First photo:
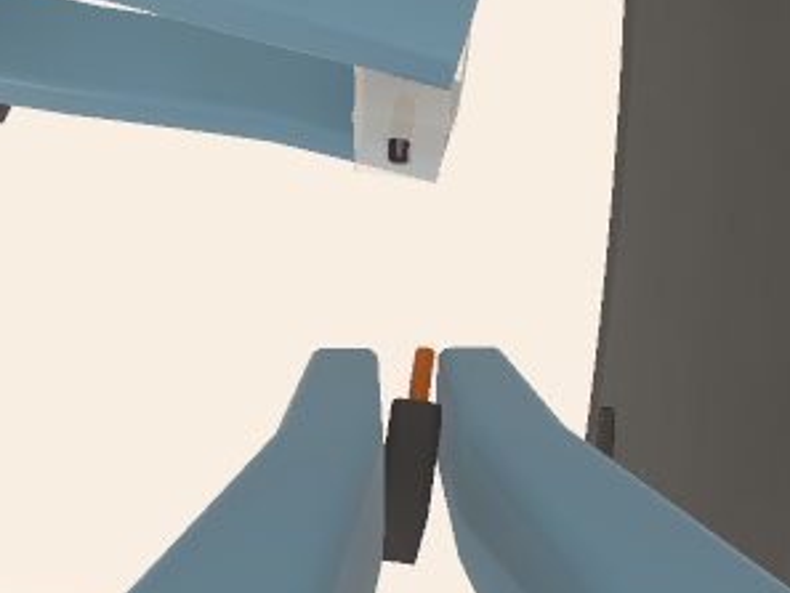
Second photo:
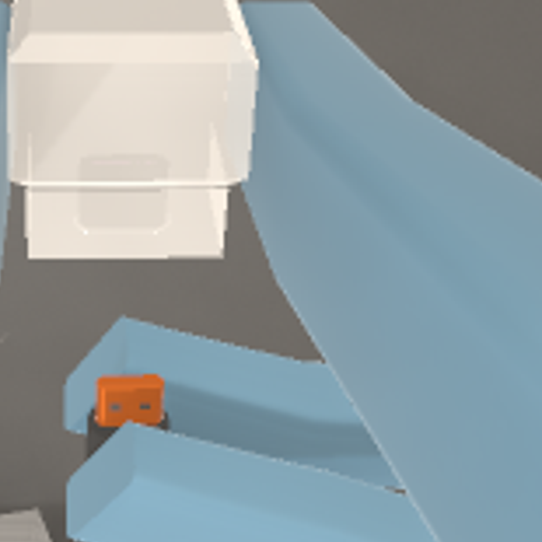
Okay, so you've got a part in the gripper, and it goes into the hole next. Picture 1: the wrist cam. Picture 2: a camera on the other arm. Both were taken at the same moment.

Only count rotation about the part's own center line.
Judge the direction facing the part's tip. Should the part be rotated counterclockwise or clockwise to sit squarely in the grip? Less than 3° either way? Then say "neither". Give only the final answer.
neither
